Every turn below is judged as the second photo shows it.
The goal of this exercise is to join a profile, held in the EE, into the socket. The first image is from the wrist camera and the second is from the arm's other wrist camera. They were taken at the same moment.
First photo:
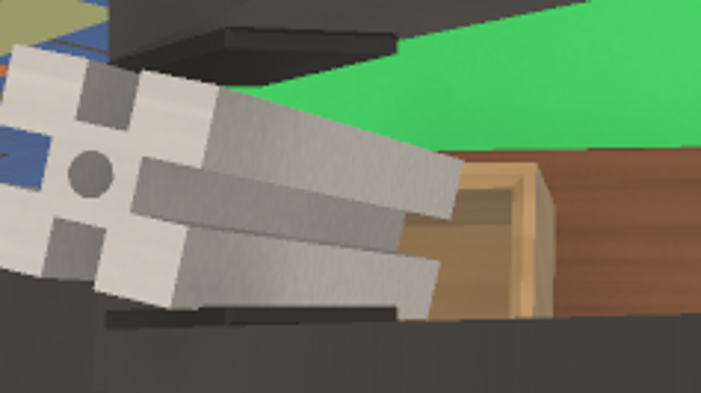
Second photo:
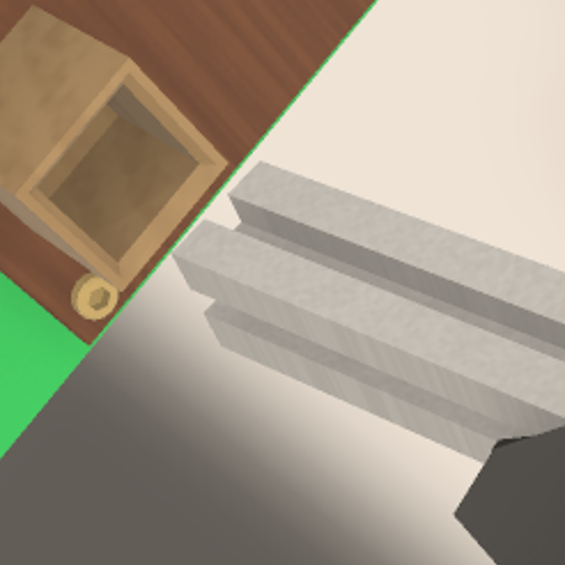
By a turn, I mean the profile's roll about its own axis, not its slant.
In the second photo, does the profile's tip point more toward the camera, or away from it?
Away
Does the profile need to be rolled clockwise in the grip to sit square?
No
